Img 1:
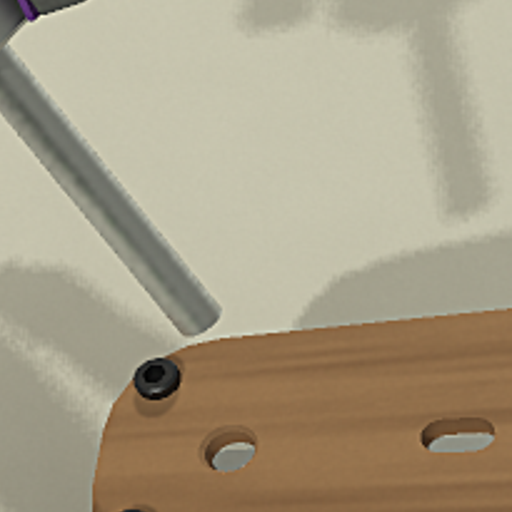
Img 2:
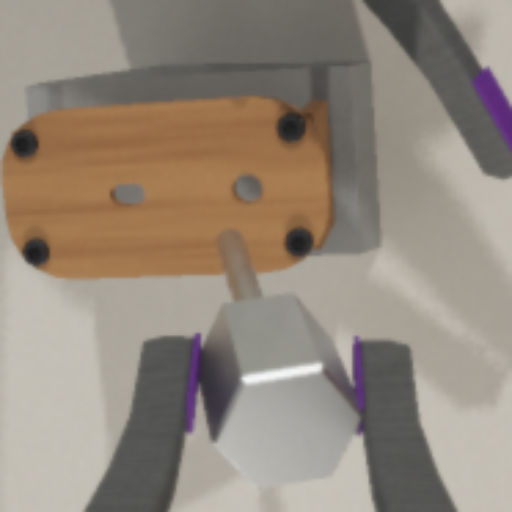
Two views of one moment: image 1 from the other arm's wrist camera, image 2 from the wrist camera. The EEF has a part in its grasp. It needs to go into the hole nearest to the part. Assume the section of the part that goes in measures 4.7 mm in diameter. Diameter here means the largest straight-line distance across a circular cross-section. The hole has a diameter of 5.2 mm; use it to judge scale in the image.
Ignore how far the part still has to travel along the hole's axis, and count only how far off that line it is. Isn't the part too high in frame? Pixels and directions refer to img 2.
No
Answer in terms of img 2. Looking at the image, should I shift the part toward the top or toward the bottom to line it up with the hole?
Shift it toward the top of the image.
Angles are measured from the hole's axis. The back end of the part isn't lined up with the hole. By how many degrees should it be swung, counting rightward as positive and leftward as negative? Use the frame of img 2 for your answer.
-18°
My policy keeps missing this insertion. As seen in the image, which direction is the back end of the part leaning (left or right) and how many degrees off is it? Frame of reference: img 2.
Right, 18 degrees
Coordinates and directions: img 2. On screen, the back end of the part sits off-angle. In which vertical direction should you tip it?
Up
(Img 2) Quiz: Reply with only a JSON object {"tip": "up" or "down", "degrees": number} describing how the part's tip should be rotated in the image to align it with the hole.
{"tip": "down", "degrees": 11}
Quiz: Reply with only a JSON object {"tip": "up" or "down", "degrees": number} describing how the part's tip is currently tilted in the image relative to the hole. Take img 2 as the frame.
{"tip": "up", "degrees": 11}
